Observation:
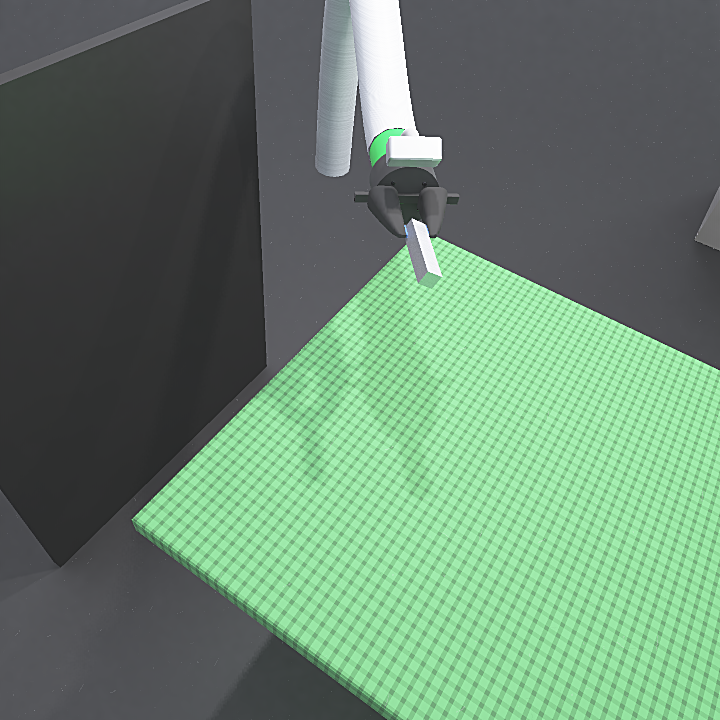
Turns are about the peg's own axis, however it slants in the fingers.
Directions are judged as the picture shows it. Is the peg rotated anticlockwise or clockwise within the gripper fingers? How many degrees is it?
25 degrees clockwise
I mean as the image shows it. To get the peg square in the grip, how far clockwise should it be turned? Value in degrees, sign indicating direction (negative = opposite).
-25
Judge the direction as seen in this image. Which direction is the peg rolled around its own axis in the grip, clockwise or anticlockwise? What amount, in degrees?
25 degrees clockwise
